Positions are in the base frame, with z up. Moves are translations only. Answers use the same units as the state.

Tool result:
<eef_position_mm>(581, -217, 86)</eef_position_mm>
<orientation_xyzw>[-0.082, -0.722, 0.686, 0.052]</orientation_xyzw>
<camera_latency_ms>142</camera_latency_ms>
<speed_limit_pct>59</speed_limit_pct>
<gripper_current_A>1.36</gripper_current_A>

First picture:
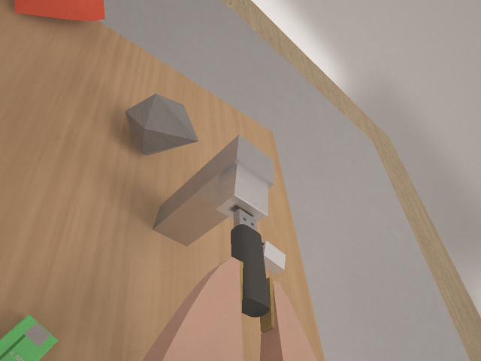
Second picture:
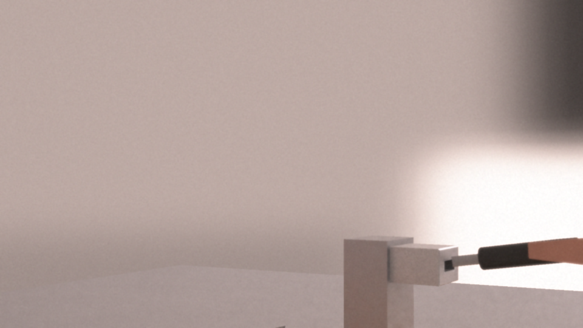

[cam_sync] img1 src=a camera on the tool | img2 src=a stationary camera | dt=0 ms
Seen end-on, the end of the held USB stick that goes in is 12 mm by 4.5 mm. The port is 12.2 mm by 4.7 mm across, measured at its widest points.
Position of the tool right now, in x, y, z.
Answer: (581, -217, 86)
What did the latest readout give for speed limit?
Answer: 59%
